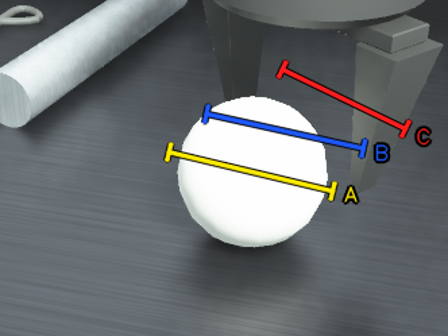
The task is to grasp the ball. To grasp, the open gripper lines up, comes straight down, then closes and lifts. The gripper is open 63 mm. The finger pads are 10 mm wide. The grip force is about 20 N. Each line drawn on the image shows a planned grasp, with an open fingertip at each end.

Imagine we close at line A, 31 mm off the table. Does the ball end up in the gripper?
Yes.
